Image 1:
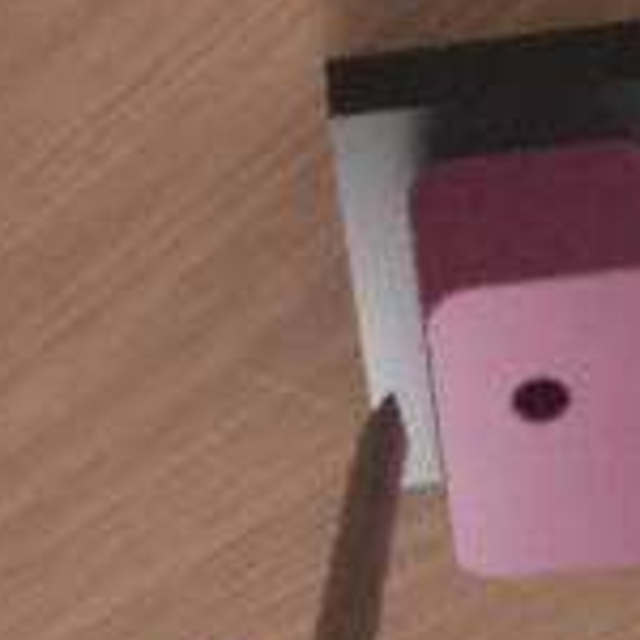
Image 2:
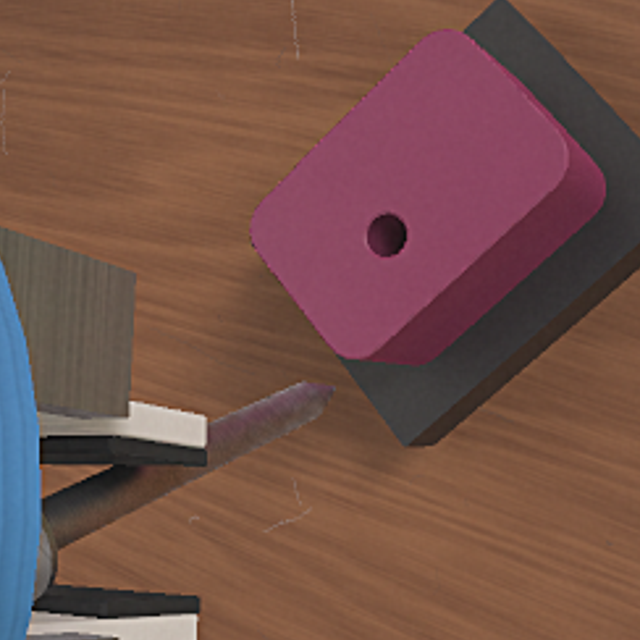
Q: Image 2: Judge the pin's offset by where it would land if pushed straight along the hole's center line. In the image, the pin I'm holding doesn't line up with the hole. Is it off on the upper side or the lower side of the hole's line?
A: lower

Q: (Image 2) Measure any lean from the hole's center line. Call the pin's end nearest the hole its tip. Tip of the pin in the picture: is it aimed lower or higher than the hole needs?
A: higher
